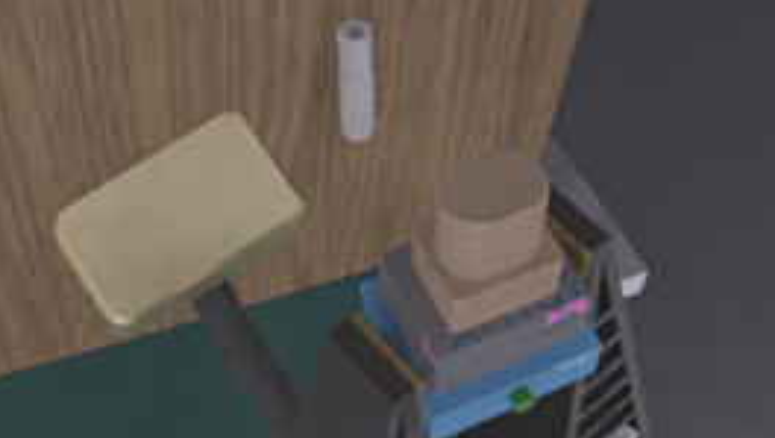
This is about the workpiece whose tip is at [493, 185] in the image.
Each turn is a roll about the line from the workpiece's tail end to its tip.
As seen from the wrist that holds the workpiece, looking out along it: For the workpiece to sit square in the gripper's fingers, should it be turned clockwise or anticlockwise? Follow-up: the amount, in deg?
Clockwise, 15°
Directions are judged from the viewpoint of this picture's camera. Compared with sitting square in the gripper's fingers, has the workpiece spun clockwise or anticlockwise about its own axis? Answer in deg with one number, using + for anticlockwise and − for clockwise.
-15
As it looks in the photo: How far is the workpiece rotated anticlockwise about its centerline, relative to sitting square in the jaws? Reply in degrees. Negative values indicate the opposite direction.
-15
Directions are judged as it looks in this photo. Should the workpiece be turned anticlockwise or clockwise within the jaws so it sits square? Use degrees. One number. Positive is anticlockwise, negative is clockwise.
15
